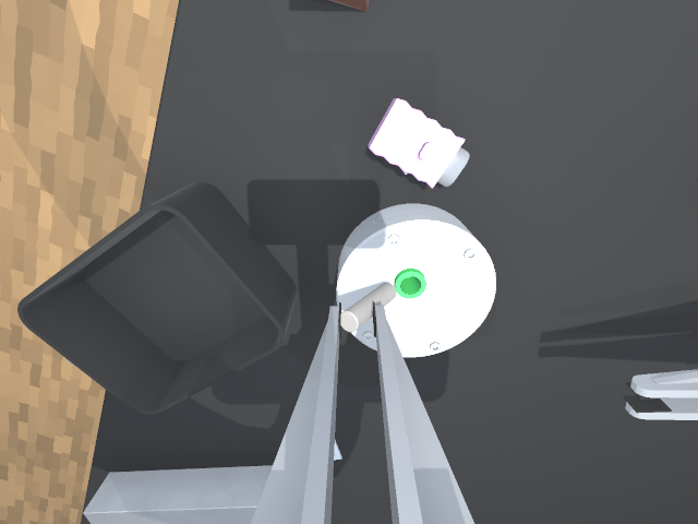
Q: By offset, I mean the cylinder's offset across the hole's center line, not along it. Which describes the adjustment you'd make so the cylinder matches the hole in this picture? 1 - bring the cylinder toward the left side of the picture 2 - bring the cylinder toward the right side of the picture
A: 2
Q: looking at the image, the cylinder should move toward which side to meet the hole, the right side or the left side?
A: the right side
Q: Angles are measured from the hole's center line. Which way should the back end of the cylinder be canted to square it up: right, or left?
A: It should be canted right.
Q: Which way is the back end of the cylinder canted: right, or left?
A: It's canted left.
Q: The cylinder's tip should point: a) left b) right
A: a
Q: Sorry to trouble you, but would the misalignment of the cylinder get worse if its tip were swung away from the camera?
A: Yes
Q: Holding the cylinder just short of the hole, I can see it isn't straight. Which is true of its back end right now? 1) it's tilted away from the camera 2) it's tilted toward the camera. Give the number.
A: 2
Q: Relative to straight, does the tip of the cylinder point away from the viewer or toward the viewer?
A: away
